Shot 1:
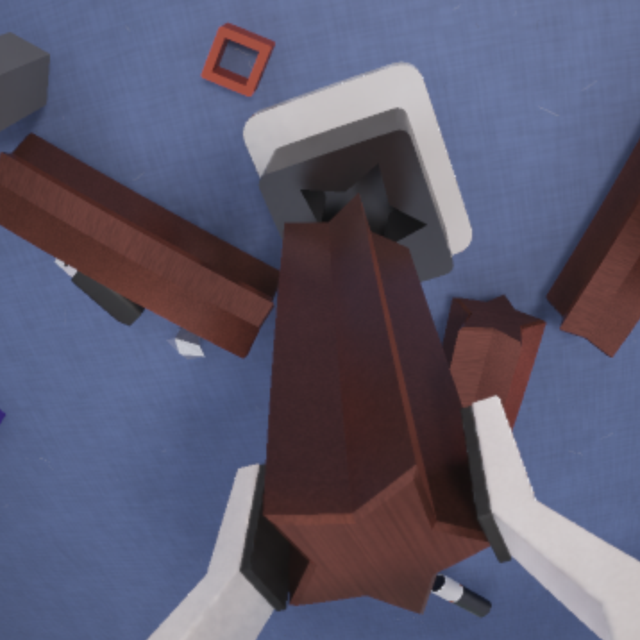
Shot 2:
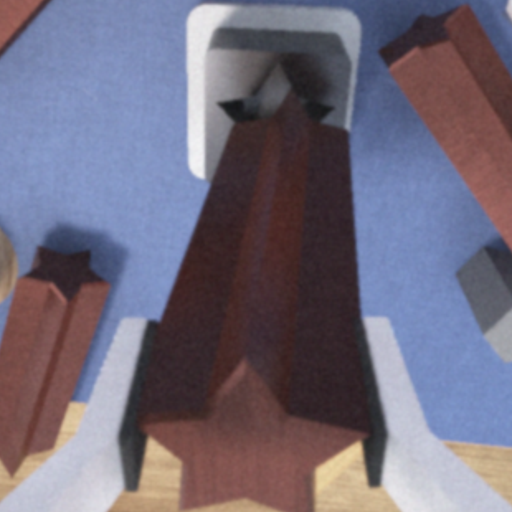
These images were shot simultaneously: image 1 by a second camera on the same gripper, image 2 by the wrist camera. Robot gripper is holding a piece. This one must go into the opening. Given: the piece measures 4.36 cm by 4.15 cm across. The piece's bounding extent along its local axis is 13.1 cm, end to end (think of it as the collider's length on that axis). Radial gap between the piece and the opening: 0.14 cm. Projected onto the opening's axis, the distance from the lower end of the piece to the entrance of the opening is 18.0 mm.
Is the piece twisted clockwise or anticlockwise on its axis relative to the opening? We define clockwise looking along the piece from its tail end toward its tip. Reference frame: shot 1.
Anticlockwise

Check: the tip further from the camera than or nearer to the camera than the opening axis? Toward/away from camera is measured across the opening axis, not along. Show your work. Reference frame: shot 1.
Shot 1: tip at (342, 252), opening at (358, 226)
Shot 2: tip at (290, 142), opening at (275, 122)
Let g be the gap along the axis, d the offset away from shot 1's camera, and s the offset to the right in shot 1
s ≈ -4.8 mm
In shot 1 it looks 9.5 mm out along the axis: 0.41 g + 0.91 d + 0.02 s = 9.5
In shot 2 it looks 7.7 mm out along the axis: 0.41 g - 0.79 d - 0.47 s = 7.7
Solving: g = 18.0 mm, d = 2.4 mm
Final answer: Further

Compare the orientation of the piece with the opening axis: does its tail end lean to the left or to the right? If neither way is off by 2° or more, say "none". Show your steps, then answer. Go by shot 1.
Tip at (342, 252)
50 mm back along its center line: (350, 327)
If it were straight, that would be at (333, 333)
The difference has a component of 16.8 px to the right
At about 3.6 px/mm, that's 16.8 / 3.6 = 4.7 mm
Its tail end leans asin(4.7 / 50) = 5° that way, so its tip points to the left
Final answer: Right

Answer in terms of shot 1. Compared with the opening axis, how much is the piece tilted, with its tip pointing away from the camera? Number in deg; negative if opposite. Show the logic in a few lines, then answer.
If it were straight, the piece would be seen about 27° from end-on
It's seen about 25° from end-on
Its tail end leans 27 - 25 = 2° nearer to the camera, so its tip points further from the camera
Final answer: 2

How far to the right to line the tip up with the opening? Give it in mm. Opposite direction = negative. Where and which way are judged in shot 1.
4.8
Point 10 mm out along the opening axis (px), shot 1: (357, 237)
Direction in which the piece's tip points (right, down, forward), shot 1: [-0.13, -0.39, 0.91]
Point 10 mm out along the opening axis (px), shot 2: (275, 133)
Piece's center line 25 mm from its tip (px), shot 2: (285, 173)
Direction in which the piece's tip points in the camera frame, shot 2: [0.07, -0.42, 0.91]
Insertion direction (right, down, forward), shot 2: [-0.03, -0.42, 0.91]
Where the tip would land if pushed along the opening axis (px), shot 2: (288, 123)
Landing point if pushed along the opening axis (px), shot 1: (344, 230)
